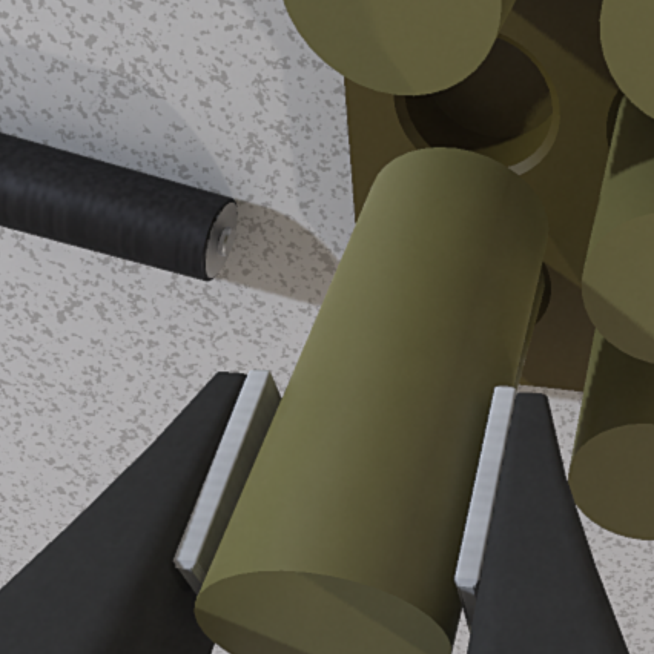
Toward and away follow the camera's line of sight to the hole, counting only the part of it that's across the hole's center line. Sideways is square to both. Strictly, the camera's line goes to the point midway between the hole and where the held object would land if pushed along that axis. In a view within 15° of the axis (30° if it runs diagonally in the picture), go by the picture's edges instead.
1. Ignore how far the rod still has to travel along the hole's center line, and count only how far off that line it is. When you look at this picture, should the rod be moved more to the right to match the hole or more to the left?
left
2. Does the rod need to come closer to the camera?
No.
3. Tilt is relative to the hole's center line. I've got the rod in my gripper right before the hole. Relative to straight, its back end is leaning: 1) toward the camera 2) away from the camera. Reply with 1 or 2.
2
